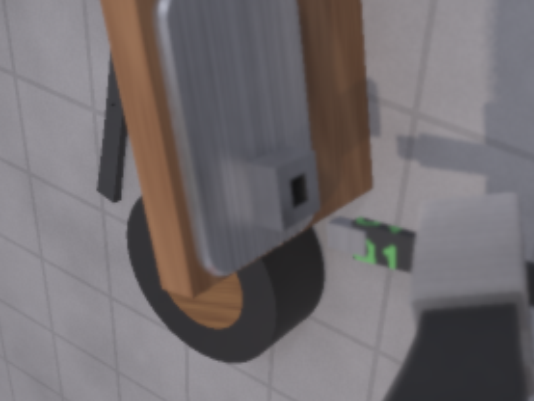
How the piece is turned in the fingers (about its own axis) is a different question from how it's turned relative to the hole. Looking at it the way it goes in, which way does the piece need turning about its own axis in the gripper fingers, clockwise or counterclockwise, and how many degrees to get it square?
19° counterclockwise

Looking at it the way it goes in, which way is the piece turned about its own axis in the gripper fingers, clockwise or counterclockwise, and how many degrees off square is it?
19° clockwise

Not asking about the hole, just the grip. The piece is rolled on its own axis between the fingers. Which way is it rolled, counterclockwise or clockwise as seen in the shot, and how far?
Clockwise, 19°

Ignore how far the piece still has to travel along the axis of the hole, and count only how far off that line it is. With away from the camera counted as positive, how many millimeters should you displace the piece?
-5.1 mm

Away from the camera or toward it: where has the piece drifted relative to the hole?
Away from it

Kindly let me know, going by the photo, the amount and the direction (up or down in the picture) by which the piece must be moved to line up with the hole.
Up, 5.5 mm

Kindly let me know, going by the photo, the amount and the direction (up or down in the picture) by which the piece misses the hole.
Down, 5.5 mm
